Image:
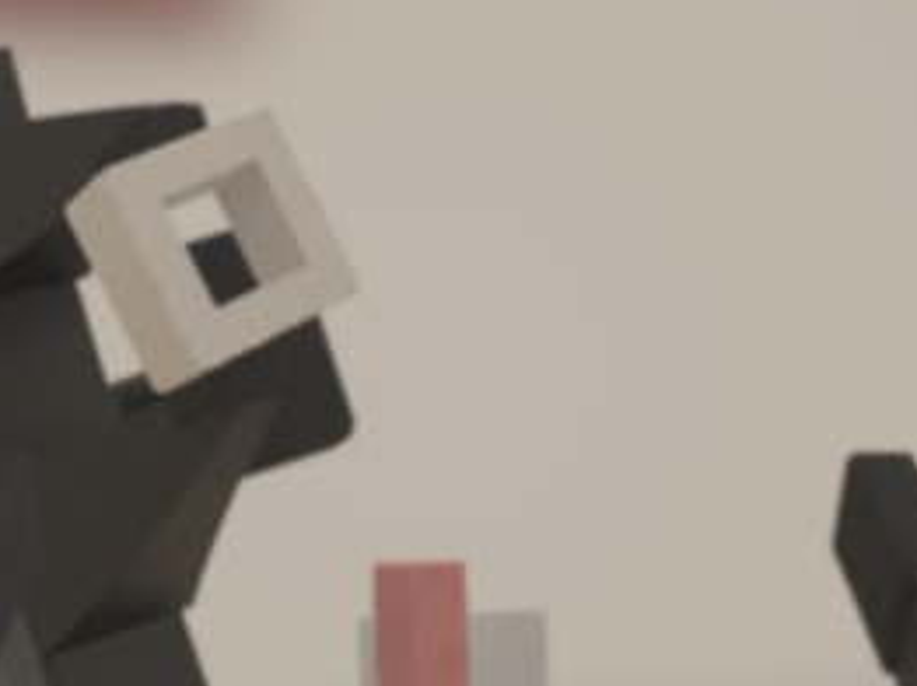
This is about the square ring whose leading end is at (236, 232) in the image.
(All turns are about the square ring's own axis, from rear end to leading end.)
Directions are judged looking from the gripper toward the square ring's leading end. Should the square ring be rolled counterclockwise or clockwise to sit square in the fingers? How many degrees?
counterclockwise, 11.4°

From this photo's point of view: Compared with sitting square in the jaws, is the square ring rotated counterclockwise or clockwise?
counterclockwise
